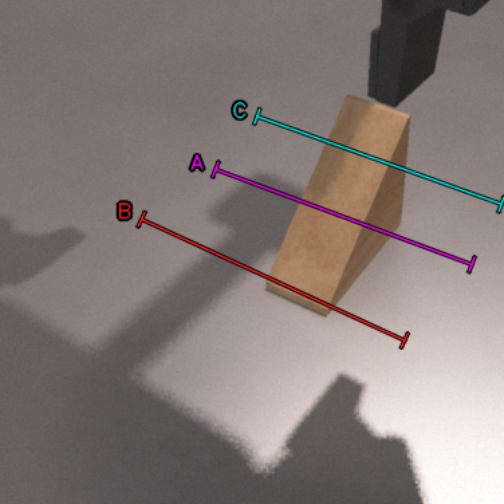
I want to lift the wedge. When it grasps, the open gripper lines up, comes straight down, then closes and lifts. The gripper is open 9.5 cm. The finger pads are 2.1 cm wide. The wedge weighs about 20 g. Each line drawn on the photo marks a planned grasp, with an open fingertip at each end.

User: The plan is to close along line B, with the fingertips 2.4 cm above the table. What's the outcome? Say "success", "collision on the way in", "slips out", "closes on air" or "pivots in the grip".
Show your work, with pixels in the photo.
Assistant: Open fingertips: [141, 219] and [404, 340]
Way in: clear.
Between the pads: nothing. They close 2.8 cm to the side of it.
Answer: closes on air
